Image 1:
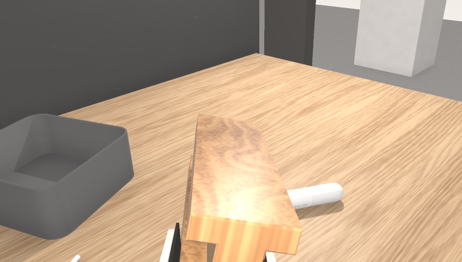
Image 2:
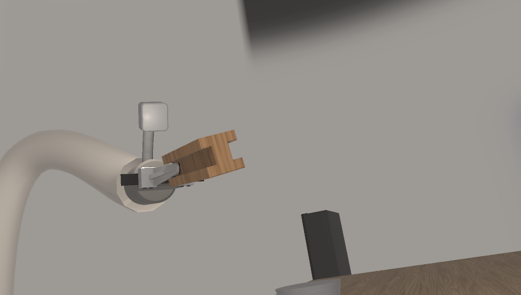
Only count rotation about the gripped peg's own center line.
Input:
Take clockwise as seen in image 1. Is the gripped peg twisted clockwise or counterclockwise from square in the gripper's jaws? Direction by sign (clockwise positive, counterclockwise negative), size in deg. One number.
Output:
+13

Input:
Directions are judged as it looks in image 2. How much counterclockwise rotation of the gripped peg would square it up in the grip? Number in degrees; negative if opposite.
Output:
-13
